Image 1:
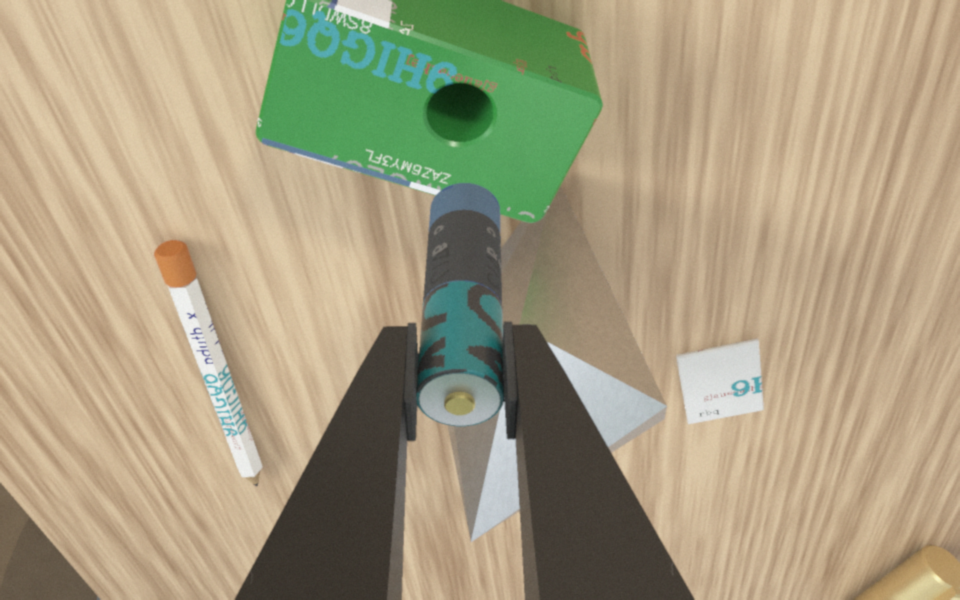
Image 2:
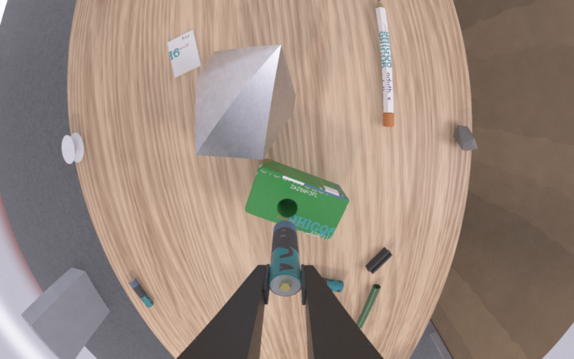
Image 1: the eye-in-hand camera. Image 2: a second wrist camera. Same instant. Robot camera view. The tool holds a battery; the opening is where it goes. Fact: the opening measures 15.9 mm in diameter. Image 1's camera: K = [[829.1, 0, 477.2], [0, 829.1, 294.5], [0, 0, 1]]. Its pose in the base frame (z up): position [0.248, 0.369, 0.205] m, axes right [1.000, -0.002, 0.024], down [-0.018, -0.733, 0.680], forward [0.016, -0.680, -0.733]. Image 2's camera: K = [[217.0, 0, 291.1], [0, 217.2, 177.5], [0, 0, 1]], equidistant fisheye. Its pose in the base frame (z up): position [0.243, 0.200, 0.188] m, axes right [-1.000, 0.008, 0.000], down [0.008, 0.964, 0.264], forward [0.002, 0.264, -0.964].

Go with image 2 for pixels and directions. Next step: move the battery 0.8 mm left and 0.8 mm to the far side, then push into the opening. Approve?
No. That move goes the wrong way. Move the battery 0.8 mm right and 0.8 mm to the far side. Then guide it straight in.
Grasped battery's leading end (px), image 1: (465, 210)
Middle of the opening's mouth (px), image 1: (460, 115)
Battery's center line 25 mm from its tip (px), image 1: (462, 293)
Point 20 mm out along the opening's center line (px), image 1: (460, 162)
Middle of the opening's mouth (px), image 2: (287, 208)
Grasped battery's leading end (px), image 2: (284, 230)
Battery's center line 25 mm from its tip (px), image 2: (285, 253)
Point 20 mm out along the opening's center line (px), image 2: (286, 220)
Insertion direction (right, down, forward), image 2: [0.00, -0.26, 0.96]
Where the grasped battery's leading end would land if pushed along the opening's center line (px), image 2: (286, 207)
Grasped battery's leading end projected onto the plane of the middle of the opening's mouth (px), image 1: (463, 118)
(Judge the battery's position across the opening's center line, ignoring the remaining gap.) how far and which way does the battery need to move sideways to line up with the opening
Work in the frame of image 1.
0.7 mm left
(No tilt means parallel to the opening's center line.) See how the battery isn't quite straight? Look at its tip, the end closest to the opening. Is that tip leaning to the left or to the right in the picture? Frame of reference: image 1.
Right
